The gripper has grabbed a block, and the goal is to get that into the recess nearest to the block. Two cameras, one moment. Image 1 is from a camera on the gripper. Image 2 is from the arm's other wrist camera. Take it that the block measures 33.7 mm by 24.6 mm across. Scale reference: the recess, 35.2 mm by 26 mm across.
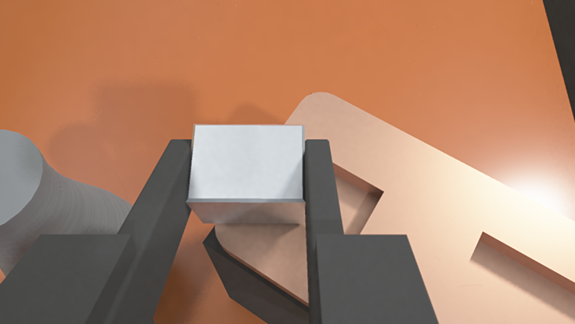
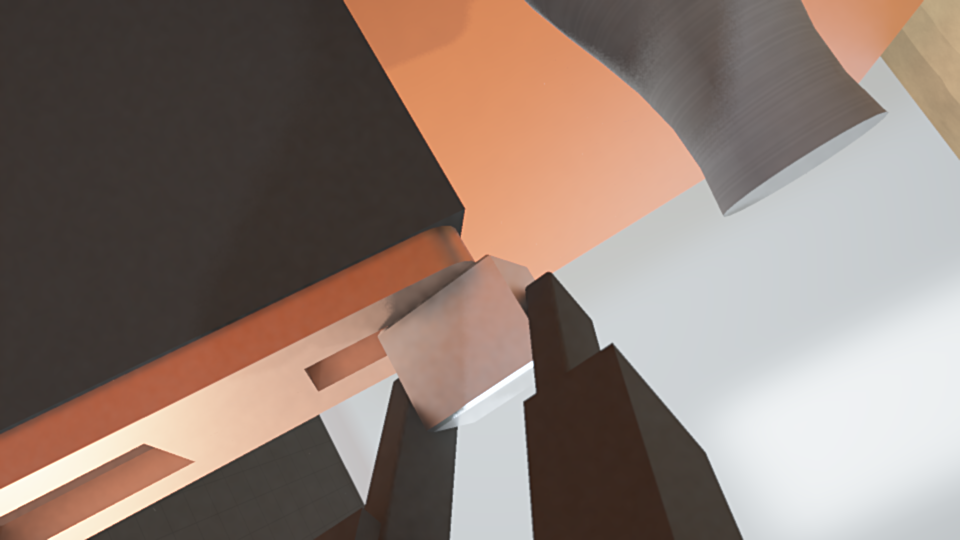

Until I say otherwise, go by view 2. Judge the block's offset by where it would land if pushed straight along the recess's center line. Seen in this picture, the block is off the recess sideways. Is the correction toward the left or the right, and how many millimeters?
Toward the left, 22.7 mm

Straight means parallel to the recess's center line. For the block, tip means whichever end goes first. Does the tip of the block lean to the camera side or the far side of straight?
It leans to the far side, by 2°.

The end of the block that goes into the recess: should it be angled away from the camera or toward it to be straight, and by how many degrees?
Toward the camera, 2°

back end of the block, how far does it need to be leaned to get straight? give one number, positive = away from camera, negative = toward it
+2°

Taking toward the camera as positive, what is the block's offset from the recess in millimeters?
7.9 mm

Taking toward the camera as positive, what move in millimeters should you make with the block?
-7.9 mm
